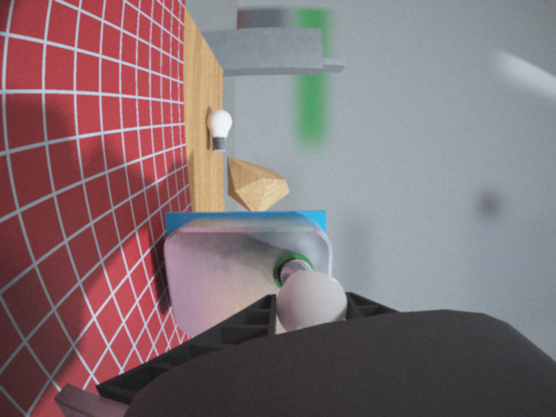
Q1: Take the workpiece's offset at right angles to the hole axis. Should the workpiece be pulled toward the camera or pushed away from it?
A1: pushed

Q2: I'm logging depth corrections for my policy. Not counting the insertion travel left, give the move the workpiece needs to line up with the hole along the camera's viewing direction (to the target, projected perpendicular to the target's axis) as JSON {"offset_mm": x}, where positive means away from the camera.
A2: {"offset_mm": 1}

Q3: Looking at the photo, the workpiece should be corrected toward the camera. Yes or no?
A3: No

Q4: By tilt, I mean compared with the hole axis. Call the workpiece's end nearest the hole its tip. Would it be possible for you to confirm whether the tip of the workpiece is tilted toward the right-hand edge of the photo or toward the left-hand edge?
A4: It is tilted toward the left-hand edge.

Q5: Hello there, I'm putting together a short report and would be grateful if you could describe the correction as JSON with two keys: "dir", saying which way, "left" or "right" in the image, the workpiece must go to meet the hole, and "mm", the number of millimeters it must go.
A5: {"dir": "left", "mm": 1}

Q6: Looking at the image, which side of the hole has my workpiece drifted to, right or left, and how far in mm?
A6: Right, 1 mm

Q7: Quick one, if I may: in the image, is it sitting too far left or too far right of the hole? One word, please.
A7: right
